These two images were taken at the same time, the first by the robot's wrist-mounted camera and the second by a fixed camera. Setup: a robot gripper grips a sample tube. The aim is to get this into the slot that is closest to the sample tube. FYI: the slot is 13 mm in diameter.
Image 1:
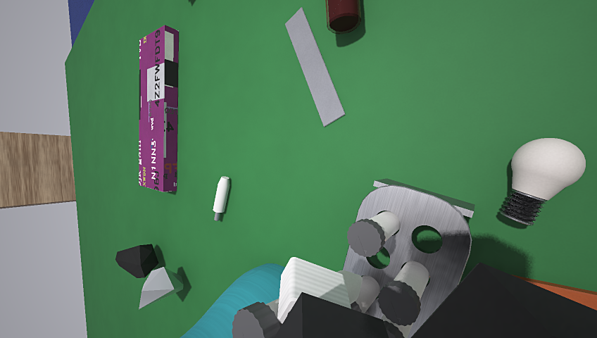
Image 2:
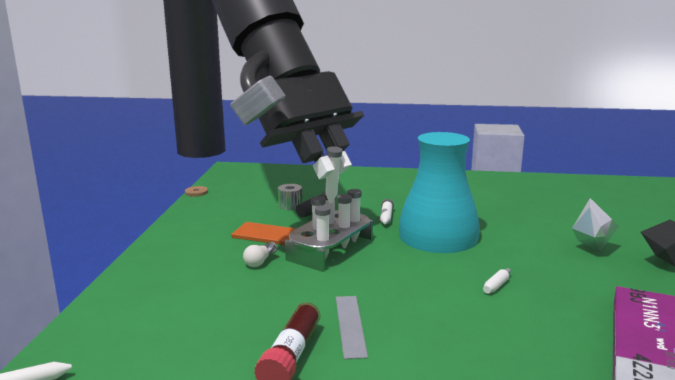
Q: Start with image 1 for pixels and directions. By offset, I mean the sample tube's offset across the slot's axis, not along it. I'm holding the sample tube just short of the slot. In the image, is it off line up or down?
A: up
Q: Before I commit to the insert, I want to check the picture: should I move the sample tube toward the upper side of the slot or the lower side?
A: Move it toward the lower side in the picture.
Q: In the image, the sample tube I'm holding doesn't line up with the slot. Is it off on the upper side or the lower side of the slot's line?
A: upper
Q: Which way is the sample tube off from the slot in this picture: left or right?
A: right
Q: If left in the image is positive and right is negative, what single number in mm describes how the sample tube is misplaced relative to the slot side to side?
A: -2.8 mm
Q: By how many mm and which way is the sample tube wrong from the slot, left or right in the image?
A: 2.8 mm right
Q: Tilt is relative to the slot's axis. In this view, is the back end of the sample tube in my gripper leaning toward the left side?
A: Yes
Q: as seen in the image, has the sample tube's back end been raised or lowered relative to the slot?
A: it's been raised.
